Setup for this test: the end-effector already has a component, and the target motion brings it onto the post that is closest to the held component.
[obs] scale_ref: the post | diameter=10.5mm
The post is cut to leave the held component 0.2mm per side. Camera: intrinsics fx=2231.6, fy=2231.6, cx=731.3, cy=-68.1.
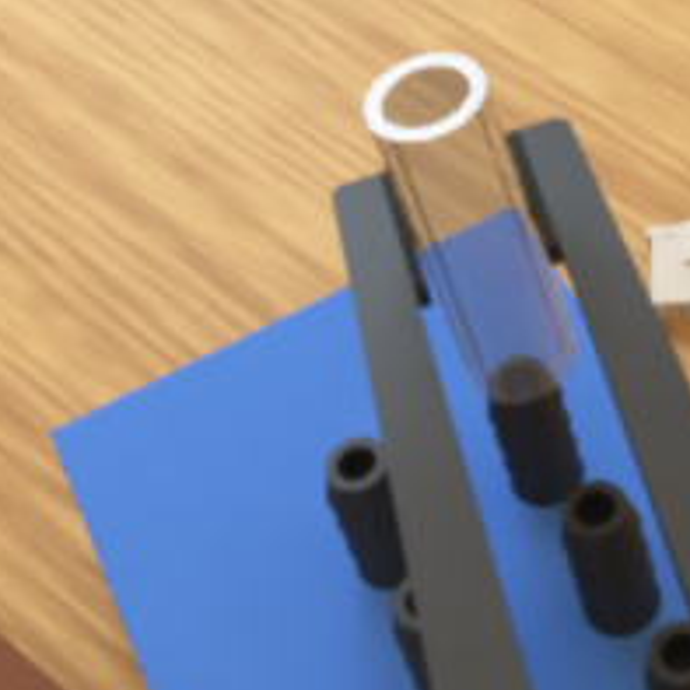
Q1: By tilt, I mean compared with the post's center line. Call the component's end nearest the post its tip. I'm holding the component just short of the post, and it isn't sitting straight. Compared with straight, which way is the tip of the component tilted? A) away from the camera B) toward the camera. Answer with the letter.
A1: B
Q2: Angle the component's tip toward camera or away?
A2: away
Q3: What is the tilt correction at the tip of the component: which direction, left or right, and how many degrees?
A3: Left, 2°
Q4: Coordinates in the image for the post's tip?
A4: (518, 380)
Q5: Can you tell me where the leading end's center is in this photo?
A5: (523, 359)
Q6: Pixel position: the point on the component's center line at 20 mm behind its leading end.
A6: (484, 255)
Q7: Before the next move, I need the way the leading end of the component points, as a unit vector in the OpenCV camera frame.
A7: [0.18, 0.77, 0.61]
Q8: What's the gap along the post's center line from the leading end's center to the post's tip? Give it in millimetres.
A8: 4.4 mm
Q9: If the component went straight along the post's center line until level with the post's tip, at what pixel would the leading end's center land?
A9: (529, 379)
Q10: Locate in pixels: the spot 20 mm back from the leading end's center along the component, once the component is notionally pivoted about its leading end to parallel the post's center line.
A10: (494, 262)
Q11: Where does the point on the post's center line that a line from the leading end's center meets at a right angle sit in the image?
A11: (511, 360)
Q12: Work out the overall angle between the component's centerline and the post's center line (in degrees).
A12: 5°
